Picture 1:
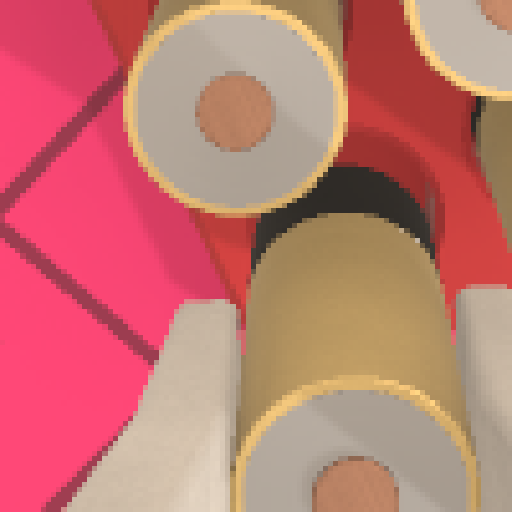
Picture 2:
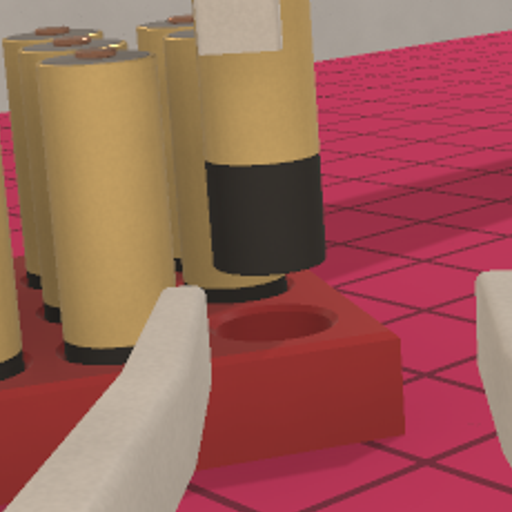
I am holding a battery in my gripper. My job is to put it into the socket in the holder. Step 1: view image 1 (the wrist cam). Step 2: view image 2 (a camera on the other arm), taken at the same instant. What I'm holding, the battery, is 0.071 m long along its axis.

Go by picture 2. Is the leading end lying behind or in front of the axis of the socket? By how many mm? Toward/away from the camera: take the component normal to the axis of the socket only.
in front, 1 mm
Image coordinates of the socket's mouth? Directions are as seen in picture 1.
(345, 220)
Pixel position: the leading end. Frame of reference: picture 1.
(342, 250)
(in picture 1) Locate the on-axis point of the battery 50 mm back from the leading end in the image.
(350, 407)
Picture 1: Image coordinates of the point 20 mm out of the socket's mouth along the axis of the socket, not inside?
(348, 270)
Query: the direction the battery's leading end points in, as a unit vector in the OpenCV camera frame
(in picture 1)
[0.00, -0.27, 0.96]
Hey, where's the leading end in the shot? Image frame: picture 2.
(270, 262)
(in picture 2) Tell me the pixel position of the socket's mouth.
(273, 322)
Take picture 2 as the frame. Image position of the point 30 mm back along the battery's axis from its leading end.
(258, 101)
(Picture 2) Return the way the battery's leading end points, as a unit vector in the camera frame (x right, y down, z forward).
[0.07, 0.98, 0.20]
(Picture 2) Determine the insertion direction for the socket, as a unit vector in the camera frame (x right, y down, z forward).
[0.06, 0.98, 0.20]
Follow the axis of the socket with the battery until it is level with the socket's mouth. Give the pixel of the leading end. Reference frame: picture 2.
(274, 322)
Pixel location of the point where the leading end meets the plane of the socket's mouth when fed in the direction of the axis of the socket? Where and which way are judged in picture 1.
(341, 222)
